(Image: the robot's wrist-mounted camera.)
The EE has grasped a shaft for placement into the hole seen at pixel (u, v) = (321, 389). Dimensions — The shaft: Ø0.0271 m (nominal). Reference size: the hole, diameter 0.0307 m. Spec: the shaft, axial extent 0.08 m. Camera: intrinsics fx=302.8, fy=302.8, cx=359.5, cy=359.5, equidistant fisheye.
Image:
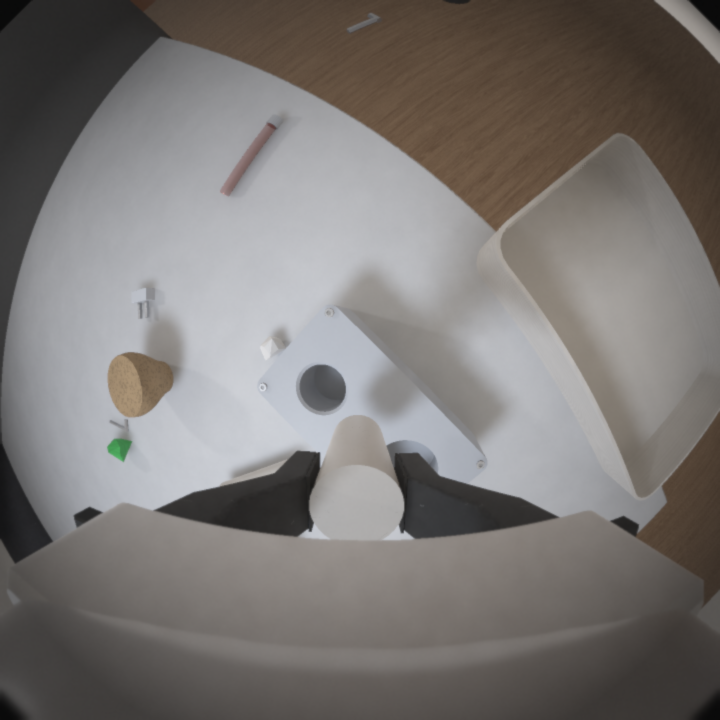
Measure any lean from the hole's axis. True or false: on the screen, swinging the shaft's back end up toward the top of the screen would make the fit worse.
True

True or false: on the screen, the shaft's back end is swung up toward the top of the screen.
True

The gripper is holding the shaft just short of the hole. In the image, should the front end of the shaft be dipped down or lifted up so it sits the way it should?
up

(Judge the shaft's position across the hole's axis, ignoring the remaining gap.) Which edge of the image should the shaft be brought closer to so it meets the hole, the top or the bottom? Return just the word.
top

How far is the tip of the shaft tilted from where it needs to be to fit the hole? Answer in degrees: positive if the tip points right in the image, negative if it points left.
-9°

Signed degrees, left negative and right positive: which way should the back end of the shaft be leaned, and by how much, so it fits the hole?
-9°

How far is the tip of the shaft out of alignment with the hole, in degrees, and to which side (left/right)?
9 degrees, left

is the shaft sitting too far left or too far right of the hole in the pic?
too far right

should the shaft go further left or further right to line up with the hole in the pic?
further left
